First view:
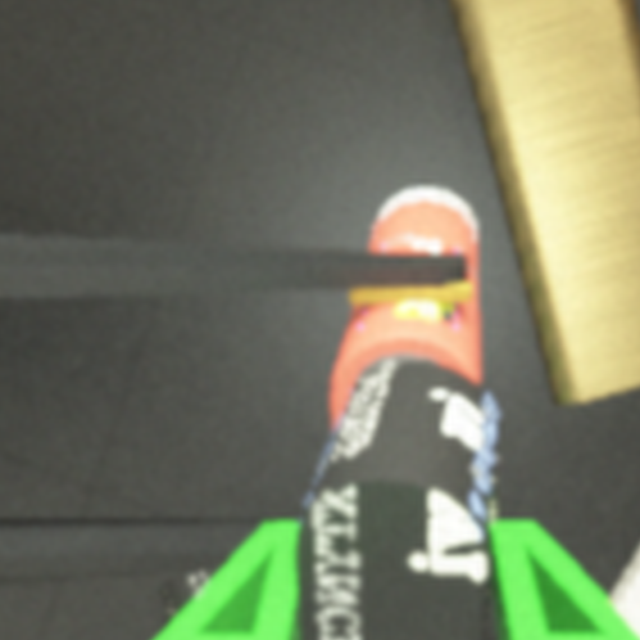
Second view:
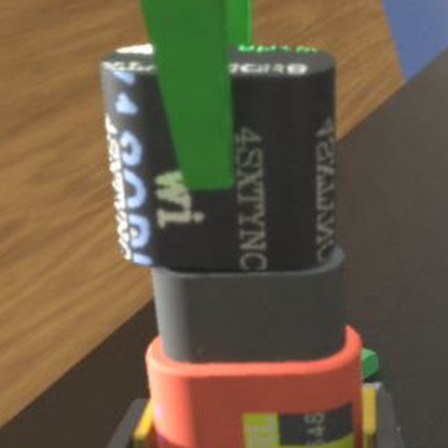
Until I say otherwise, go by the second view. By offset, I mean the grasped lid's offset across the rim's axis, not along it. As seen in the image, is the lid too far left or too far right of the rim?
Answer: Too far left
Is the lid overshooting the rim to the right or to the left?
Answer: left
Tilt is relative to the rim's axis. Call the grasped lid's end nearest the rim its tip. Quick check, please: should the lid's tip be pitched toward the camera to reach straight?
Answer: Yes
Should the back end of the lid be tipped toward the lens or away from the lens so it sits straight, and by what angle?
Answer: Away from the lens, 4.3°
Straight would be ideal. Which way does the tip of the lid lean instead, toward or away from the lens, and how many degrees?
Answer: Away from the lens, 4.3°
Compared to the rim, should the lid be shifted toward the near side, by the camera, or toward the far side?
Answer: Toward the near side, 2.9 mm.
